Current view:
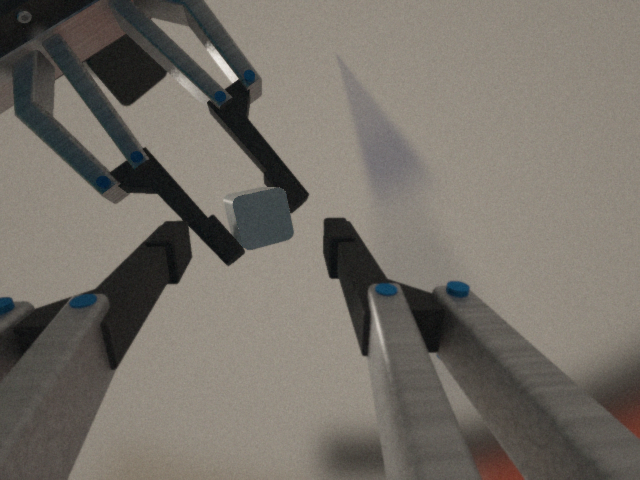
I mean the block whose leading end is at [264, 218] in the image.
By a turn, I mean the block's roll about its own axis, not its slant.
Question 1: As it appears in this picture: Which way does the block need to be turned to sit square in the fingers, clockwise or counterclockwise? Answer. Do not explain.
counterclockwise
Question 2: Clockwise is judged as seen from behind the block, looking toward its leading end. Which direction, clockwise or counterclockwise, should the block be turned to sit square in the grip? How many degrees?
26 deg clockwise
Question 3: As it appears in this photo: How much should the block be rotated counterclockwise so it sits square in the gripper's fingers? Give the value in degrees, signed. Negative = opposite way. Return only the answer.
26
